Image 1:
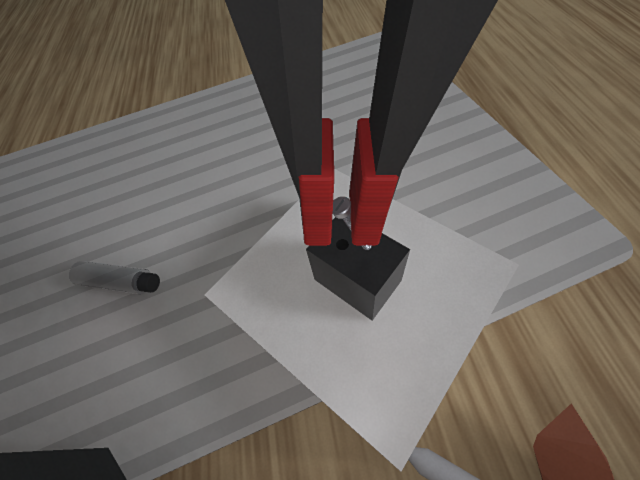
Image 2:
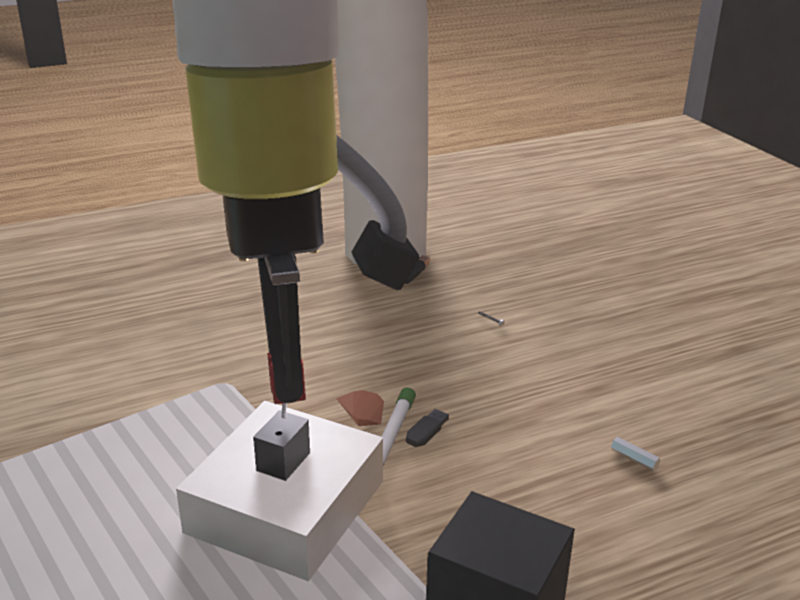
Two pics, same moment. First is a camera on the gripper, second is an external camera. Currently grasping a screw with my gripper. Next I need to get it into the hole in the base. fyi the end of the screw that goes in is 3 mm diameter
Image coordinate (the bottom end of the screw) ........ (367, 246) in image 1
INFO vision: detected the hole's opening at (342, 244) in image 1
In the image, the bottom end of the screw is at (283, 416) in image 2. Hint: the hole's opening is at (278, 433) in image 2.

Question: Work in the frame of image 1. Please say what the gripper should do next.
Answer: Swing the screw's tail end 18° right and 3° farther from the camera, pivoting on its tip. Shift the screw 8.3 mm left and 4.0 mm farther from the camera. Then push it straight in.
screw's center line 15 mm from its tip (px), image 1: (352, 224)
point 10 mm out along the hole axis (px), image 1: (340, 228)
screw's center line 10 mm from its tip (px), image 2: (284, 406)
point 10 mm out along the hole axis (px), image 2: (277, 419)
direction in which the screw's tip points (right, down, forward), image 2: [-0.12, 0.68, 0.72]
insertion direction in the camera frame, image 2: [-0.01, 0.86, 0.50]
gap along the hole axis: 5.4 mm
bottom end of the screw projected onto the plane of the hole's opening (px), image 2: (284, 424)
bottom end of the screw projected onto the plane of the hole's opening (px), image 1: (366, 254)

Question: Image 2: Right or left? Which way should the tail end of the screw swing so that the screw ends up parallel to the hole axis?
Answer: left

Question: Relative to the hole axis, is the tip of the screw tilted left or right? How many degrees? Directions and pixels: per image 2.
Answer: 4° left
